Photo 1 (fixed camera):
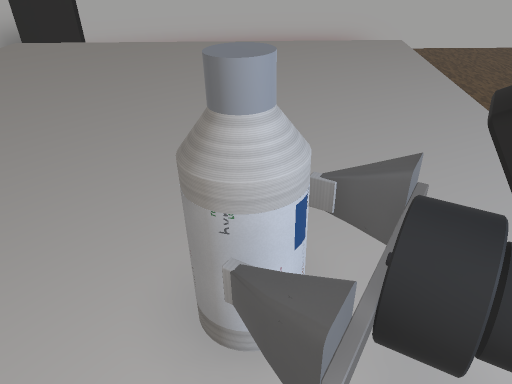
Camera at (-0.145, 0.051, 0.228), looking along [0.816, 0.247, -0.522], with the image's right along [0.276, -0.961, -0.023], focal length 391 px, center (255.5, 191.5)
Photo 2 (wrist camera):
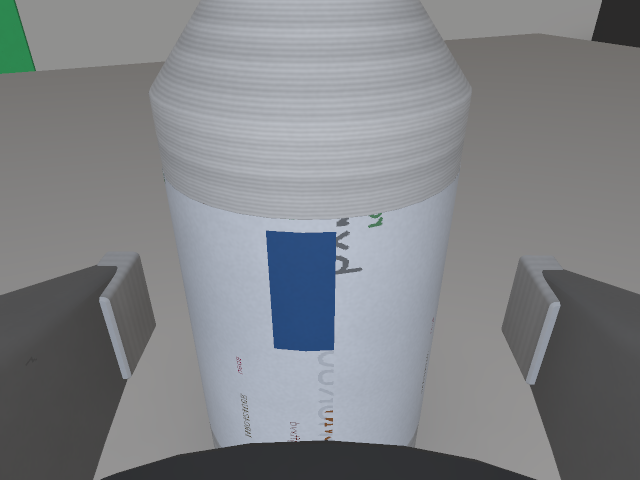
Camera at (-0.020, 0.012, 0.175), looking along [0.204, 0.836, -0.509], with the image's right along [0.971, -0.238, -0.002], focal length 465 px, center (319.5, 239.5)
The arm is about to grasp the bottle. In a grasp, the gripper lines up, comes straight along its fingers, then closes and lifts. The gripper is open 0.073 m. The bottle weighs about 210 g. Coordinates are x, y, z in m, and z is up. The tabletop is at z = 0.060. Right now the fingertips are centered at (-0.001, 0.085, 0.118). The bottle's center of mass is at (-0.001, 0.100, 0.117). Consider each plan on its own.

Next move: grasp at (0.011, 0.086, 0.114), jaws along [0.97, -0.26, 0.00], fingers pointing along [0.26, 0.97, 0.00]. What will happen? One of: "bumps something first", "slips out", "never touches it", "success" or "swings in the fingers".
bumps something first

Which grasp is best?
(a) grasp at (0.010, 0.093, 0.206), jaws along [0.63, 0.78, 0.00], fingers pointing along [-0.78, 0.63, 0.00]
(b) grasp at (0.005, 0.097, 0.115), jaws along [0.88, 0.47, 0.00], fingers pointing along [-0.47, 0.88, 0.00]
(b)

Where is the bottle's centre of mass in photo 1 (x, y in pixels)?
(246, 223)
